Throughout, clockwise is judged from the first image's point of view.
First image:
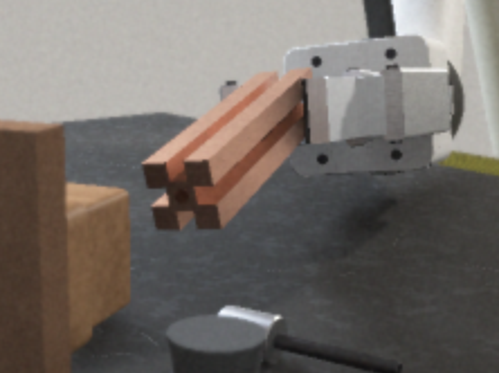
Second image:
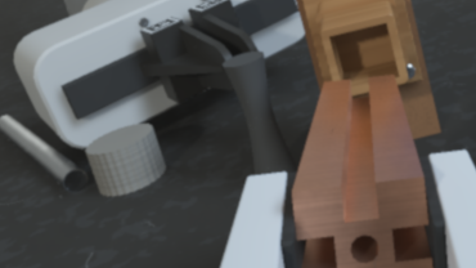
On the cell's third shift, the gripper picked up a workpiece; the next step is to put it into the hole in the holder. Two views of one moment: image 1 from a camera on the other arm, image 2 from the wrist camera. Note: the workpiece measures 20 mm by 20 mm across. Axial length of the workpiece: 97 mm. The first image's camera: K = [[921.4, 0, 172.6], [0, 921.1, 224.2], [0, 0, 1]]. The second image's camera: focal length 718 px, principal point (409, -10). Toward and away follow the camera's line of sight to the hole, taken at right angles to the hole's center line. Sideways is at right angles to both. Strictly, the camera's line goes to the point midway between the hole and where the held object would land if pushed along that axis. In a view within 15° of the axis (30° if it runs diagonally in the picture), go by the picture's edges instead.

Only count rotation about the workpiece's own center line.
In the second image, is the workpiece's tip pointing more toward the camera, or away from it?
Away
